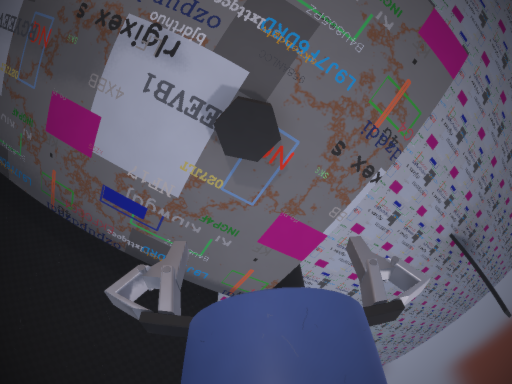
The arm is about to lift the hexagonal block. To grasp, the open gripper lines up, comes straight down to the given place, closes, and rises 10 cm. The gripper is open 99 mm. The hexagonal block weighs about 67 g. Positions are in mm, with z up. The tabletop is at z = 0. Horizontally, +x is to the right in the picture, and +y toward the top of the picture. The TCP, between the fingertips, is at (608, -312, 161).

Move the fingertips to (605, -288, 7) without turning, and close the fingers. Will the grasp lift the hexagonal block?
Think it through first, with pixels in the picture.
Open fingertips: (213, 133) and (301, 132)
Their height above the table: 7 mm
Way in: clear.
The fingers overlap it by 14 mm from their tips.
Width at the pads: 68 mm
Once gripped, the pads press on it about 5° from head-on.
Weight: about 67 g
Center of mass: (247, 128), 5 mm horizontally from the middle of where it's gripped
The pads can hold that.
Answer: Yes.

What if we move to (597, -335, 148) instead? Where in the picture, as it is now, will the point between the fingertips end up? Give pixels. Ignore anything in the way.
(251, 258)

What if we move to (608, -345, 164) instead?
(268, 284)

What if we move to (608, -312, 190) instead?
(273, 286)

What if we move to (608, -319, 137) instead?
(267, 230)
